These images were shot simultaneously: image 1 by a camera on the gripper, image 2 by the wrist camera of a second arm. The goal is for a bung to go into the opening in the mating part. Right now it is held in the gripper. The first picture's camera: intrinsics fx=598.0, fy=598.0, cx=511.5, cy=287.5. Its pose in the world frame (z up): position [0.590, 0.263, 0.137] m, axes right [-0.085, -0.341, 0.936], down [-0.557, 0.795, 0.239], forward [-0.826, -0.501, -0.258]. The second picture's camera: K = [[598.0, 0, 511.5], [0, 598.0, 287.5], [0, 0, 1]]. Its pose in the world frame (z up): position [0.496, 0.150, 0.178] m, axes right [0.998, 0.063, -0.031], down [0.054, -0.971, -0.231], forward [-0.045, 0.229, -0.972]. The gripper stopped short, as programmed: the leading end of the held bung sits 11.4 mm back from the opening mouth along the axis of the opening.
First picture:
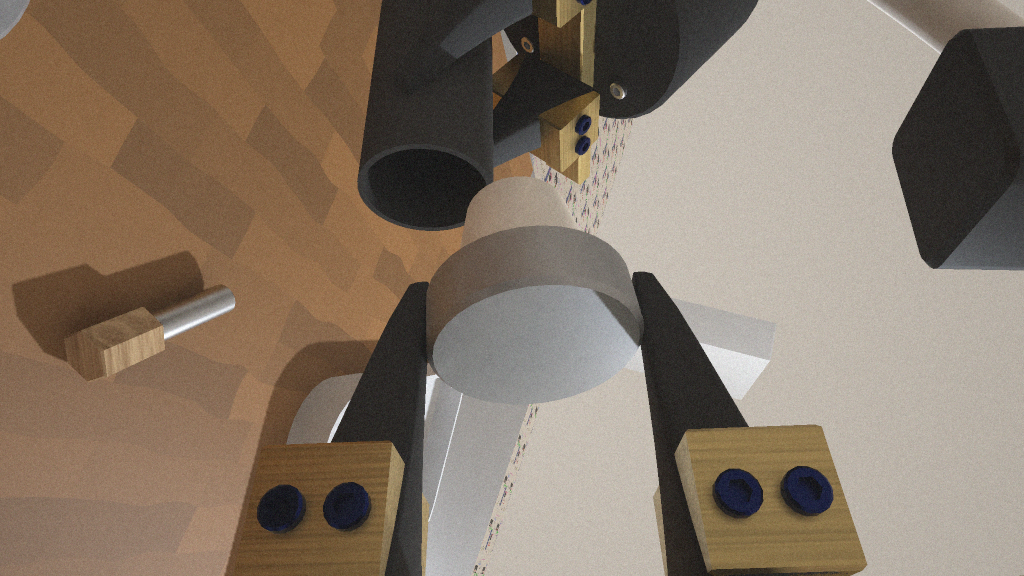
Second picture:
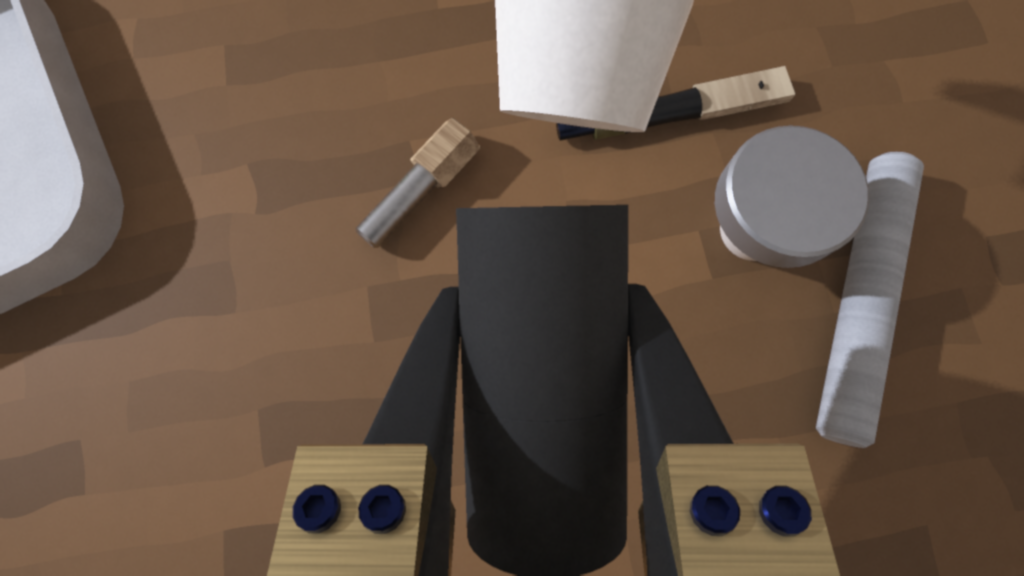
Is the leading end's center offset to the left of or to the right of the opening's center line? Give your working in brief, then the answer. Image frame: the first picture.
Leading end at (516,215), opening at (426,191)
Gap along the axis ≈ 11.4 mm
Pushed straight in, it lands at (514,171)
Its miss has a component of 87.9 px right
Scale that way ≈ 4.7 px/mm
Offset = 87.9 / 4.7 = 18.7 mm
Answer: right
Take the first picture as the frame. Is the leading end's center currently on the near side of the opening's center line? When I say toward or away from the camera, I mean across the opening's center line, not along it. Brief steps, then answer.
The first picture: leading end at (516,215), opening at (426,191)
The second picture: leading end at (571,121), opening at (541,206)
Let g be the gap along the axis, d the offset away from the first picture's camera, and s the offset to the right in the first picture
s ≈ 18.7 mm
In the first picture it looks 3.2 mm out along the axis: 0.78 g + 0.63 d - 0.06 s = 3.2
In the second picture it looks 4.3 mm across the axis (right is positive): -0.99 d - 0.16 s = 4.3
Solving: g = 11.5 mm, d = -7.4 mm
Answer: yes
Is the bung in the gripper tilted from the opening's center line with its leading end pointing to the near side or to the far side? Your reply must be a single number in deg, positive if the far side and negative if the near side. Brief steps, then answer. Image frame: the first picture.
If it were straight, the bung would be seen about 53° from end-on
It's seen about 43° from end-on
Its back end leans 53 - 43 = 10° to the near side, so its leading end points to the far side
Answer: 10
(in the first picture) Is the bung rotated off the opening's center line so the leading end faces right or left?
left
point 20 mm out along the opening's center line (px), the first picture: (421,269)
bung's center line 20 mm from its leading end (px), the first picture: (527,291)
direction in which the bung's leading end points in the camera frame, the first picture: [-0.10, -0.76, 0.64]
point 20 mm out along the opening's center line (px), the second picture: (539,86)
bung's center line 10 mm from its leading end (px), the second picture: (584,44)
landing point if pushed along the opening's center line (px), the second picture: (572,205)
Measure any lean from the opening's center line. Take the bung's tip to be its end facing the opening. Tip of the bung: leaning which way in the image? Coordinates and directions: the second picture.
Left
